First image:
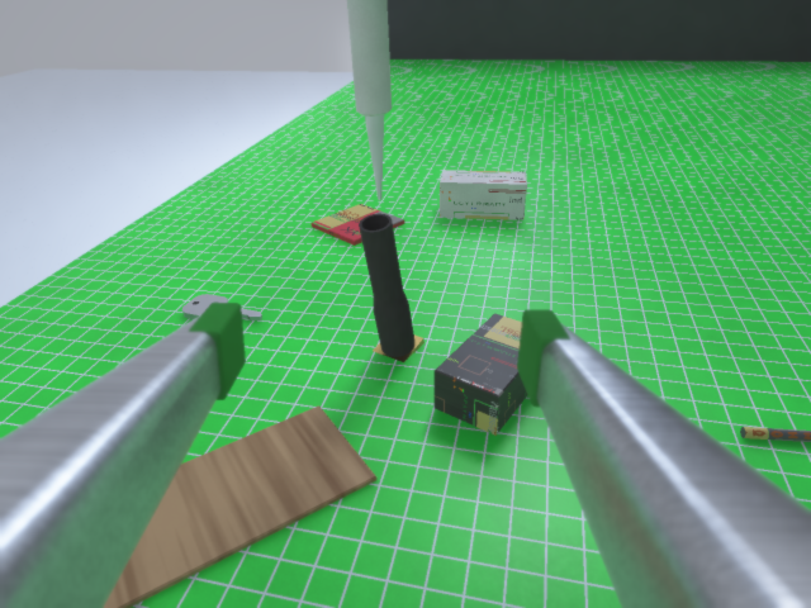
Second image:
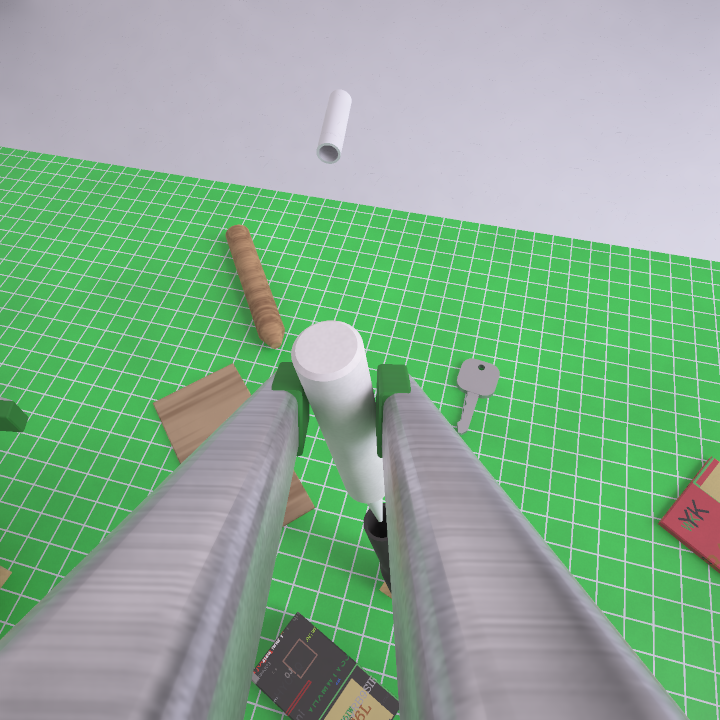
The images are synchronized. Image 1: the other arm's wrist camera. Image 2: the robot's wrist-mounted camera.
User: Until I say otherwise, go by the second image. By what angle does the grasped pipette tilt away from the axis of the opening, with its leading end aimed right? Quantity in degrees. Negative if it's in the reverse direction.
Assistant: -1

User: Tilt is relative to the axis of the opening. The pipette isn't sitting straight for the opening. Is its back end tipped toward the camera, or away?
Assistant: Toward

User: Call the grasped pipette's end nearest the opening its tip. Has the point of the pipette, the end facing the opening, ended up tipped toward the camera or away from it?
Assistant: Away from it

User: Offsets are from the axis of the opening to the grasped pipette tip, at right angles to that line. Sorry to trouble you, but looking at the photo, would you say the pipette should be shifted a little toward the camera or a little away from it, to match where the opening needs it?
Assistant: away
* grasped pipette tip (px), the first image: [379, 199]
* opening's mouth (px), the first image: [375, 222]
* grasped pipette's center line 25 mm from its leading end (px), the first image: [376, 142]
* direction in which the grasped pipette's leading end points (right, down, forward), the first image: [0.04, 0.80, 0.59]
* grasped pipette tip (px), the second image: [380, 519]
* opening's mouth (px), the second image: [382, 521]
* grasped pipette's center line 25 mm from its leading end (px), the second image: [372, 495]
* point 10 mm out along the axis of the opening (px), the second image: [378, 510]
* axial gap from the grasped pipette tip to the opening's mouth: 10.8 mm
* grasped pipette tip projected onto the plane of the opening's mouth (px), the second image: [385, 531]
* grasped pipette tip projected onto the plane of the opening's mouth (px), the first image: [383, 220]

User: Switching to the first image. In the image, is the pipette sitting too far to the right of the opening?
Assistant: Yes
